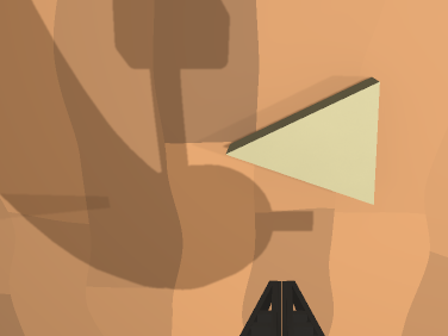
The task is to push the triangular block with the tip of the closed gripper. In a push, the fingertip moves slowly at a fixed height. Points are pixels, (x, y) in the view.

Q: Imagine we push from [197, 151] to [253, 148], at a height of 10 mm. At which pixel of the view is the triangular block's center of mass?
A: [324, 144]

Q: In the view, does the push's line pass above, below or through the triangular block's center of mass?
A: Through it

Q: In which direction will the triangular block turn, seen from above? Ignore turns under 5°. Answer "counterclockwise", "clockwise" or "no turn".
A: no turn
